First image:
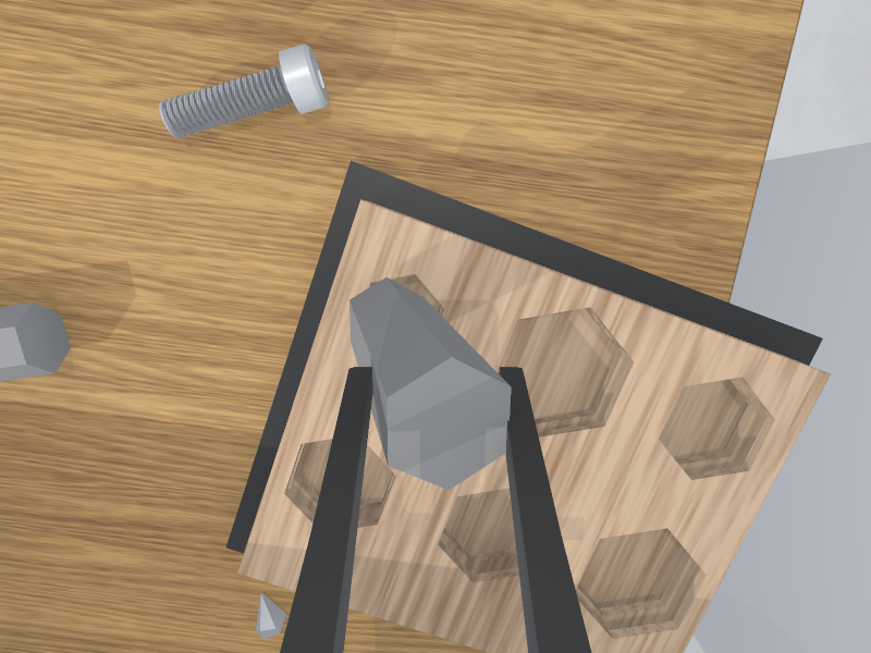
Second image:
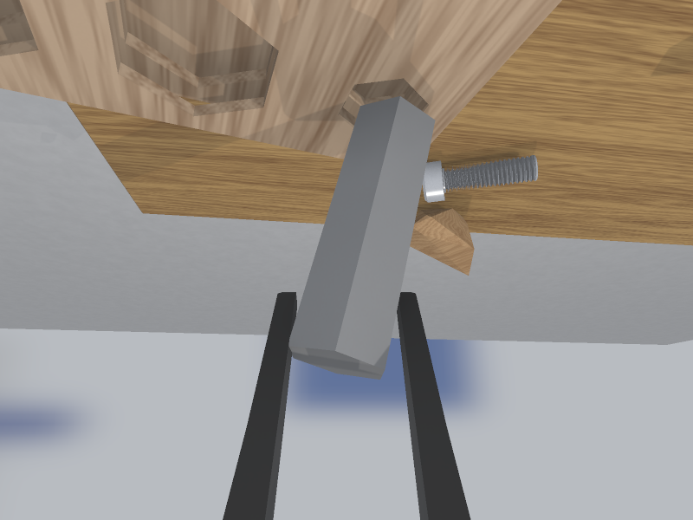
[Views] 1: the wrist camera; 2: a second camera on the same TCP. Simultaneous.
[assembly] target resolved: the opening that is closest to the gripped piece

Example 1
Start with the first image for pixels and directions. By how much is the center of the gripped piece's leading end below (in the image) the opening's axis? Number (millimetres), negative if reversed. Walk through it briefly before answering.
Leading end at (387, 318), opening at (400, 316)
Gap along the axis ≈ 8.4 mm
Pushed straight in, it lands at (388, 315)
Its miss has a component of 1.0 px toward the top of the picture
Scale that way ≈ 2.4 px/mm
Offset = 1.0 / 2.4 = 0.4 mm
Final answer: -0.4
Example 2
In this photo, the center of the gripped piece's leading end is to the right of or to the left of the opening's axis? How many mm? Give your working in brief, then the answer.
Leading end at (387, 318), opening at (400, 316)
Gap along the axis ≈ 8.4 mm
Pushed straight in, it lands at (388, 315)
Its miss has a component of 11.6 px to the left
Scale that way ≈ 2.44 px/mm
Offset = 11.6 / 2.44 = 4.8 mm
Final answer: Left, 4.8 mm
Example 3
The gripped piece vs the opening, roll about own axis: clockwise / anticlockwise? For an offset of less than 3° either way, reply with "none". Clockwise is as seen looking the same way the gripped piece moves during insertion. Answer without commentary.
Anticlockwise
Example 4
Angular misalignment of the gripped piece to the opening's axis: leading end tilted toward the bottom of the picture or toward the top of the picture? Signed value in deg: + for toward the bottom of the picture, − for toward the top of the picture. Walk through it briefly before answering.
Leading end at (387, 318)
50 mm back along its center line: (411, 360)
If it were straight, that would be at (372, 349)
The difference has a component of 13.1 px toward the bottom of the picture
At about 3.18 px/mm, that's 13.1 / 3.18 = 4.1 mm
Its rear end leans asin(4.1 / 50) = 5° that way, so its leading end points toward the top of the picture
Final answer: -5
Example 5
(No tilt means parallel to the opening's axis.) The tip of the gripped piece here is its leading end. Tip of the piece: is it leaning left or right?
Left.
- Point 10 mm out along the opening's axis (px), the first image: (398, 320)
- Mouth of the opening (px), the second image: (382, 110)
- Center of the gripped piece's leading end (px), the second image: (395, 128)
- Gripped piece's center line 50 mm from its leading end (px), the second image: (367, 236)
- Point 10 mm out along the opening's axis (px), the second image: (383, 130)
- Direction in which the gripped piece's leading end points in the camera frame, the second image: [0.24, -0.88, 0.41]
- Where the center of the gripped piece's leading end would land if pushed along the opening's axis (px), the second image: (394, 110)
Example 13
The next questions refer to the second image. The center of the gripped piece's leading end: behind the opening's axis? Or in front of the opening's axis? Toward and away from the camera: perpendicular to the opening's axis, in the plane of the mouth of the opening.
Behind
